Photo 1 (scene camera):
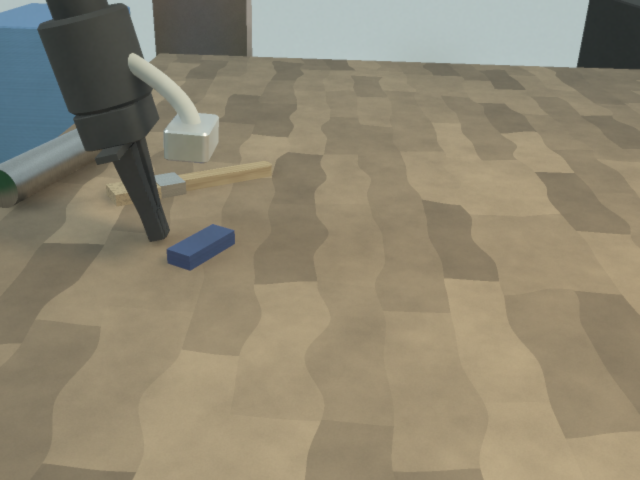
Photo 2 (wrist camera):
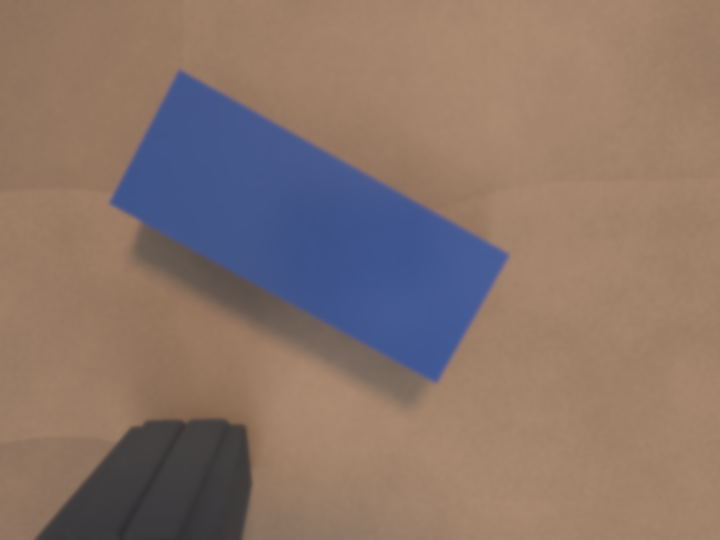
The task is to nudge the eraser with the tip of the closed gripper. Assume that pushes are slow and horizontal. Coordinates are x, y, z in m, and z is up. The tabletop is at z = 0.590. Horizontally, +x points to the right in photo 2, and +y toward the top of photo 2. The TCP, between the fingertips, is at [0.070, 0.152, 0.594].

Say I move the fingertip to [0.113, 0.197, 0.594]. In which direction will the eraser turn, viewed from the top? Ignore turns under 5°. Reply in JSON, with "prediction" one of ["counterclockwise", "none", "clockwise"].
{"prediction": "counterclockwise"}

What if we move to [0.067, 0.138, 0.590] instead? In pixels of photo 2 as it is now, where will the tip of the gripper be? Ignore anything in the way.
[184, 519]

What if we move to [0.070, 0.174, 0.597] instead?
[185, 337]
